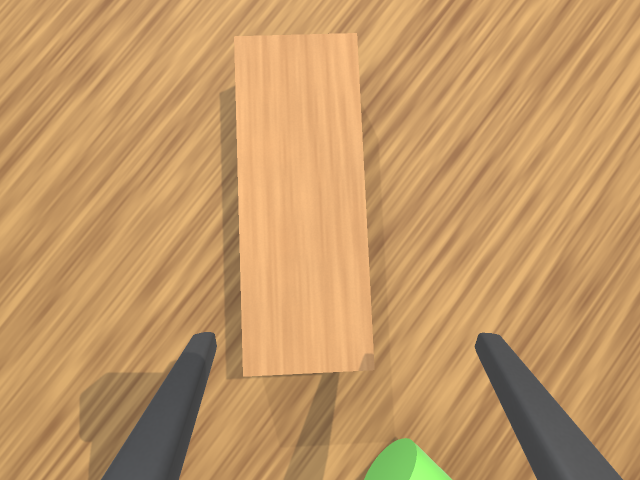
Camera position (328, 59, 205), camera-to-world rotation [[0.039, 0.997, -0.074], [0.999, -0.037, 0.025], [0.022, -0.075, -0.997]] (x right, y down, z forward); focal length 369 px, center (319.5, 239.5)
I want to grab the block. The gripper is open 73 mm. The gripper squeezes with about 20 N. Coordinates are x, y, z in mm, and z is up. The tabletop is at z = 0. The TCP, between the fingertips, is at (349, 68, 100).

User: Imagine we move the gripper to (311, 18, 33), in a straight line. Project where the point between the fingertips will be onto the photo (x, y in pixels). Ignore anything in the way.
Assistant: (221, 234)

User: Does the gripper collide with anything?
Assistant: Yes.
